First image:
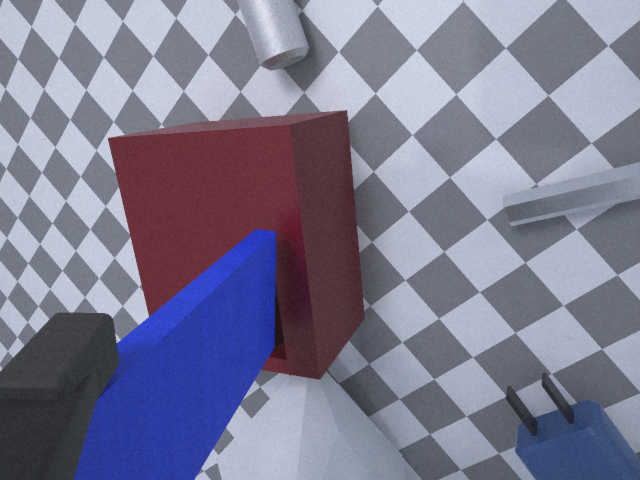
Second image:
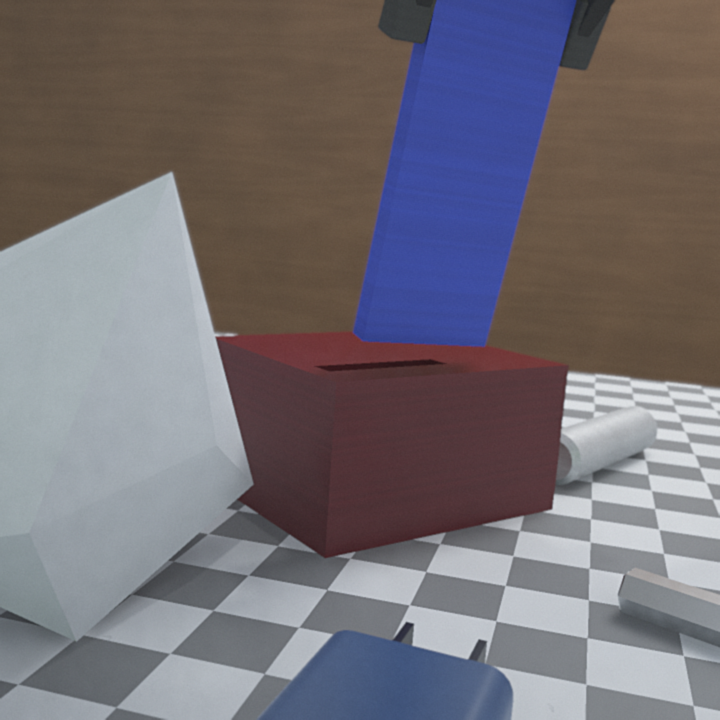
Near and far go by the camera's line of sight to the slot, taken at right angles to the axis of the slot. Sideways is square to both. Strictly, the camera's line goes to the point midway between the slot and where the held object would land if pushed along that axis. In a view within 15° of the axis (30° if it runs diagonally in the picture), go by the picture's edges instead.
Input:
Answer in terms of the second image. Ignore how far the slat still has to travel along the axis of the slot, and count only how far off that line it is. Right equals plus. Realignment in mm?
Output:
-9 mm
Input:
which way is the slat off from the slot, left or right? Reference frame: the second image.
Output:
right
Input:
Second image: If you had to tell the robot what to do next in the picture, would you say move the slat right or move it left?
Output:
I'd say move it left.
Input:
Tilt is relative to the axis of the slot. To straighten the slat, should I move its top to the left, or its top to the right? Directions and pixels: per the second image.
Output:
Top to the left
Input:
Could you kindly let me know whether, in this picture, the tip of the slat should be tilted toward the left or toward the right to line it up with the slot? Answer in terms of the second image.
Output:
The tip should be tilted toward the right.
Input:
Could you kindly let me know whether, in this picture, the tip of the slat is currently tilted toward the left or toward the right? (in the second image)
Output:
The tip is tilted toward the left.
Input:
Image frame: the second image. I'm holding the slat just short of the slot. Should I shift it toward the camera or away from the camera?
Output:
I should shift it toward the camera.
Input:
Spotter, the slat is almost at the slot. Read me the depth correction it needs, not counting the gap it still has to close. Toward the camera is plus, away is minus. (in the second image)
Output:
+2 mm
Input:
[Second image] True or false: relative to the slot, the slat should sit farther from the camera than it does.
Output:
False
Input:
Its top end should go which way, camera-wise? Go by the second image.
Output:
Away from the camera.
